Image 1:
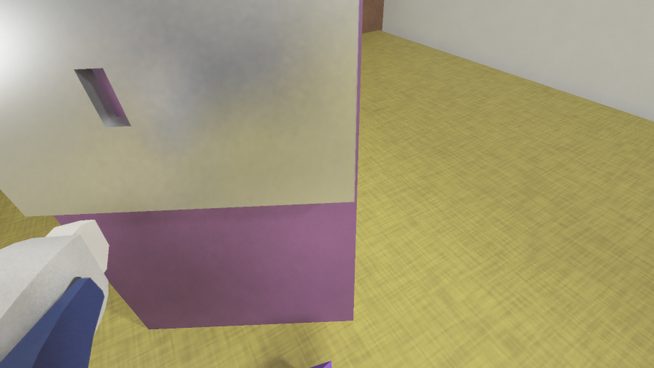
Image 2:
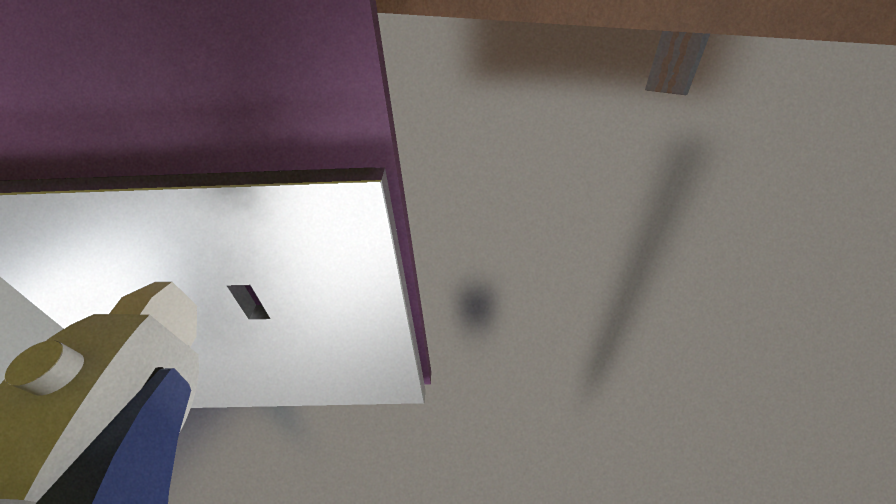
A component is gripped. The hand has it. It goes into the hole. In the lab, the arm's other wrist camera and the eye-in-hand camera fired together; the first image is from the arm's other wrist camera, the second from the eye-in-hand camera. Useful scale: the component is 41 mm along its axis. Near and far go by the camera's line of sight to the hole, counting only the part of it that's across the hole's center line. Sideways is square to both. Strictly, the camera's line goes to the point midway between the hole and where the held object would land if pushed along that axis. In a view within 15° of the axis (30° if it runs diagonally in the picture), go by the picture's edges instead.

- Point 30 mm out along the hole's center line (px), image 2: (204, 387)
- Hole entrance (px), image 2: (249, 303)
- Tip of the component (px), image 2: (177, 294)
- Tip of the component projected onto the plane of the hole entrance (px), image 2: (223, 231)
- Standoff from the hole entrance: 23.1 mm

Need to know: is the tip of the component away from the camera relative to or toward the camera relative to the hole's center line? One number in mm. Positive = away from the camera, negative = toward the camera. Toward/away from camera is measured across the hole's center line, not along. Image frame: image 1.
22.9
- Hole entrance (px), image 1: (104, 99)
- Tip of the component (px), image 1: (95, 233)
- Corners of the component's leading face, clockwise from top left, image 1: (80, 220), (94, 219), (109, 245), (95, 246)

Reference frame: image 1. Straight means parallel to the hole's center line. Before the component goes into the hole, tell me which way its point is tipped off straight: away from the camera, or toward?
Away

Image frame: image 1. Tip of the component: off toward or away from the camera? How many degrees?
Away, 7°
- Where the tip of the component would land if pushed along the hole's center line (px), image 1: (131, 182)

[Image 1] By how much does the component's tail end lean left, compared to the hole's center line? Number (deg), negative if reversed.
3
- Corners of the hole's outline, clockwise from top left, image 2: (226, 285), (250, 284), (270, 319), (248, 319)
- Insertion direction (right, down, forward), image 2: [0.00, -0.67, 0.74]

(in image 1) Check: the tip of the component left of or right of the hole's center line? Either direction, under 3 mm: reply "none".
Right
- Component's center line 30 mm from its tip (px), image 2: (86, 433)
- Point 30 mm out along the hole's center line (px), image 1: (28, 160)
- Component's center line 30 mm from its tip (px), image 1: (15, 330)

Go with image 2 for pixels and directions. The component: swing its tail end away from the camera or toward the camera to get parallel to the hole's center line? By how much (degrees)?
Toward, 7 degrees
